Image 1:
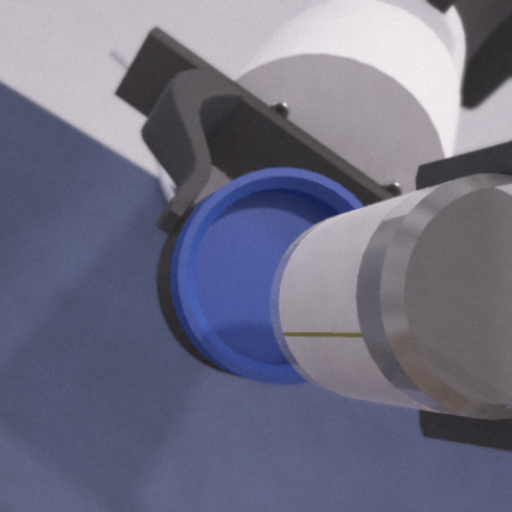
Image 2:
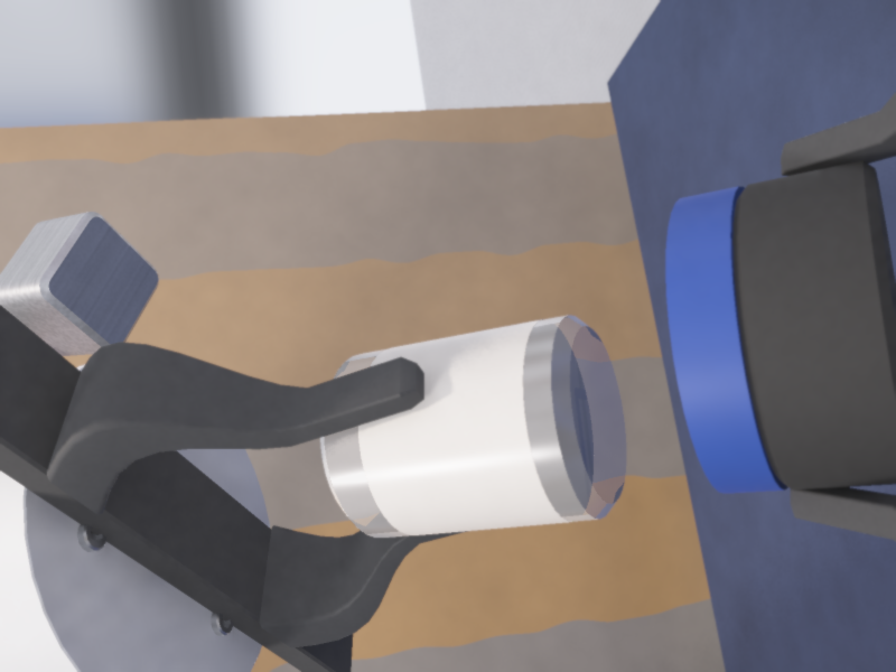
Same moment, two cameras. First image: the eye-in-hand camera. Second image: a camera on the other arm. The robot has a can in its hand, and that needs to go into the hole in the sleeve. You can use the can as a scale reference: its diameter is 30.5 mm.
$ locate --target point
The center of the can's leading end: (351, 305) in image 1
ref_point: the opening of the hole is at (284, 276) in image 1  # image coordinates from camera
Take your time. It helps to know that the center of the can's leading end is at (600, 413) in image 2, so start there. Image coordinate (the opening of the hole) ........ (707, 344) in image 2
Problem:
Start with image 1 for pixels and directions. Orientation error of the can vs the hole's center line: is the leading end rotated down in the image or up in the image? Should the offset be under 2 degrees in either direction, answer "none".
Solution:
none
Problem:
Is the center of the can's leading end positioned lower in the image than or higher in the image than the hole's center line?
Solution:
lower
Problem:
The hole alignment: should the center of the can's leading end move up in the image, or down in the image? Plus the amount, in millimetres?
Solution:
6 mm up
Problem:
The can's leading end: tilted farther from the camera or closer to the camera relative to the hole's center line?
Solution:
closer
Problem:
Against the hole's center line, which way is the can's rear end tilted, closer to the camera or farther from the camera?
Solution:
farther
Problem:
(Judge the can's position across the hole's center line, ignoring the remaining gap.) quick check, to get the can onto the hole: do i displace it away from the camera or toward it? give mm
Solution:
toward the camera, 5 mm
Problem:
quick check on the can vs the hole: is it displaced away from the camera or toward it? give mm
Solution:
away from the camera, 5 mm
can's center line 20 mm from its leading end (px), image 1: (414, 301)
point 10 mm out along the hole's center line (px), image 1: (303, 273)
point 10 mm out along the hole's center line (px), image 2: (637, 353)
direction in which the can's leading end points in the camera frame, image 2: [0.89, -0.17, -0.42]
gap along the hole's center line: 17 mm
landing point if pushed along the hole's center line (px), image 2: (717, 402)
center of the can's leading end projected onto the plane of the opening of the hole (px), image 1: (314, 307)
